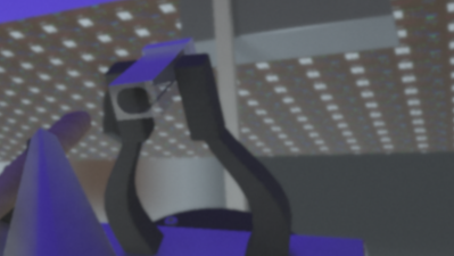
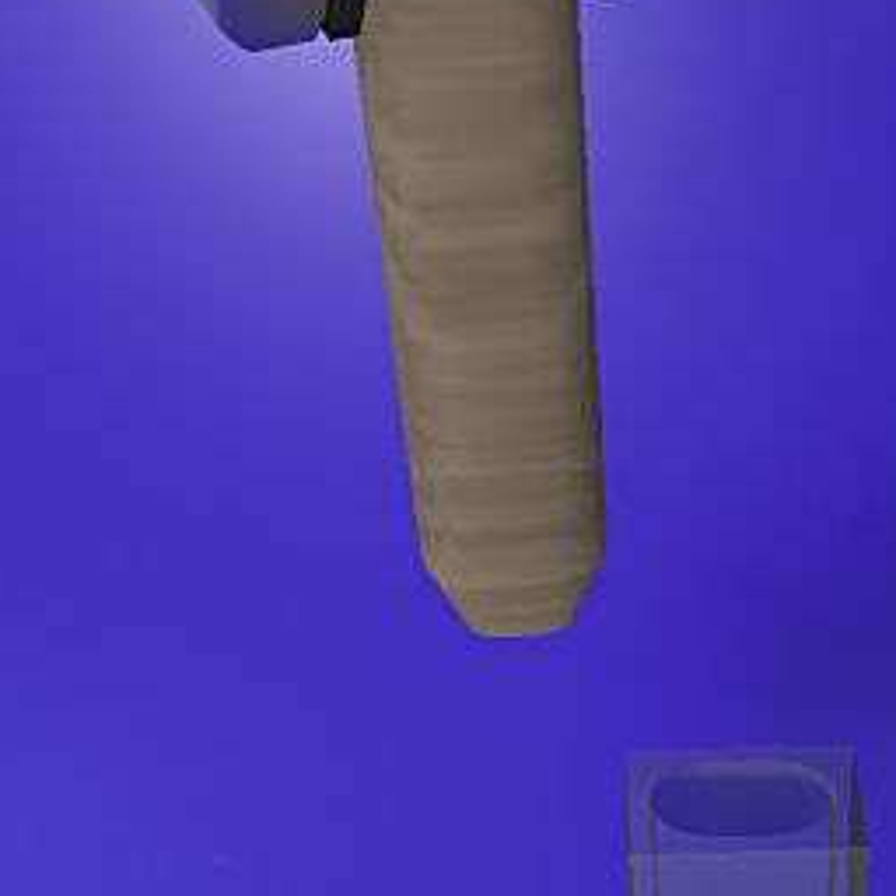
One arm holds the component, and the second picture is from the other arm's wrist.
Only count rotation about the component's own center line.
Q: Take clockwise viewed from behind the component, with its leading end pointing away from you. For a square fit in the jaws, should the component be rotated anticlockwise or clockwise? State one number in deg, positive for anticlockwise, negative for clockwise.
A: 28

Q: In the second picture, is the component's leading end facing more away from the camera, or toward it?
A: Away
